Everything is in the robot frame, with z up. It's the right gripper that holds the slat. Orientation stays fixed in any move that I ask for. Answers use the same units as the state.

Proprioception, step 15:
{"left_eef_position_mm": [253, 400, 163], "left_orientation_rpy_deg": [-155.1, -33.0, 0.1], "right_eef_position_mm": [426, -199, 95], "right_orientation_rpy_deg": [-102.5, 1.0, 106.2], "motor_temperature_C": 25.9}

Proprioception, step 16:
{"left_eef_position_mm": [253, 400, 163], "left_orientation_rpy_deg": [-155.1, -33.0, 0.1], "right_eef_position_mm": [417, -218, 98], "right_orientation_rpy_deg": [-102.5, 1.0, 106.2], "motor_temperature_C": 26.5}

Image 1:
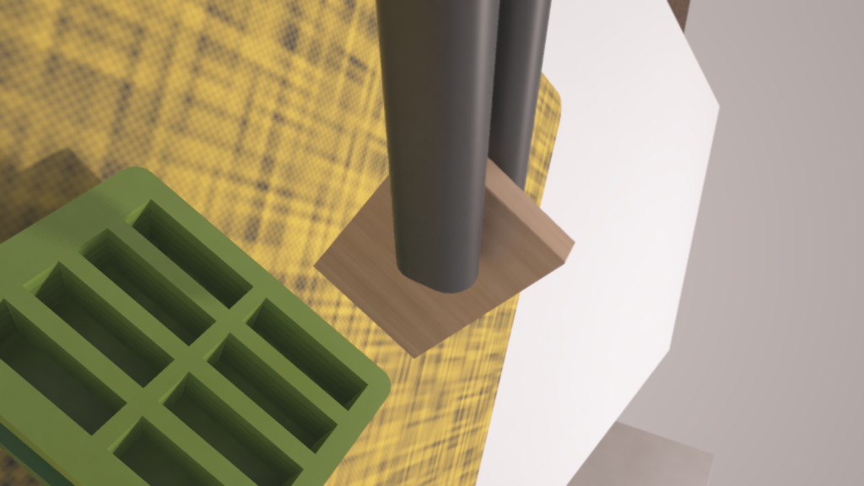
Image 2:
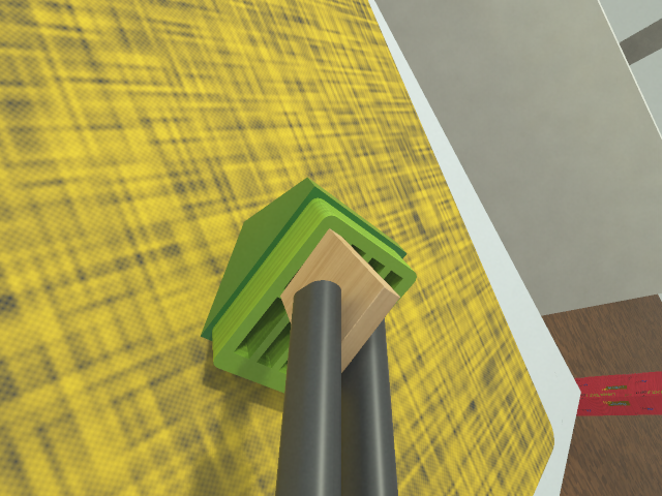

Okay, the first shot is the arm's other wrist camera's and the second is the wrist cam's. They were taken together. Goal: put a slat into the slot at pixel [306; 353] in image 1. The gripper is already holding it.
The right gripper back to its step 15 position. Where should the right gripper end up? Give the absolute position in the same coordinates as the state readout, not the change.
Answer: [426, -199, 95]
